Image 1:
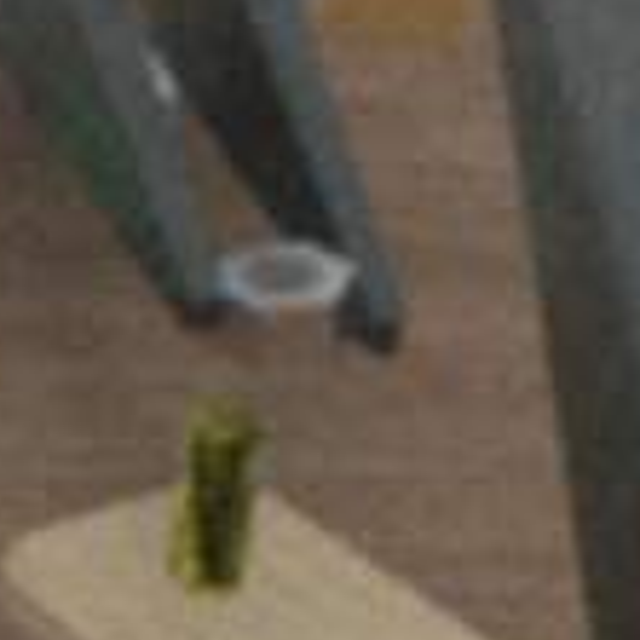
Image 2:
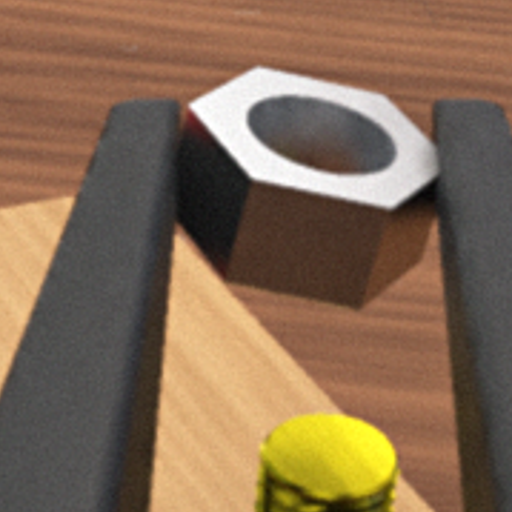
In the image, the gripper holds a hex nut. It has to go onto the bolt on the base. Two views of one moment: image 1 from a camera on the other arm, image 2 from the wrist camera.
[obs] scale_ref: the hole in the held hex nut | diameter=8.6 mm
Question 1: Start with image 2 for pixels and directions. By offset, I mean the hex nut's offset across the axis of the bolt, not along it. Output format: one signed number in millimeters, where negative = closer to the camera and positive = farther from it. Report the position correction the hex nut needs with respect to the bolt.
-4.7

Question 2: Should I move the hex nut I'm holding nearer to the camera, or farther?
I should move it nearer.

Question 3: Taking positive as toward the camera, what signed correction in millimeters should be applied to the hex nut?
+4.7 mm

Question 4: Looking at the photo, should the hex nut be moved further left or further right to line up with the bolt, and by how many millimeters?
Further right, 3.6 mm

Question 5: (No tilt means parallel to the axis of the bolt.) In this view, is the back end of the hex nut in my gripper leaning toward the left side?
No

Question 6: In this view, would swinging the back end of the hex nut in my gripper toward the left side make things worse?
No
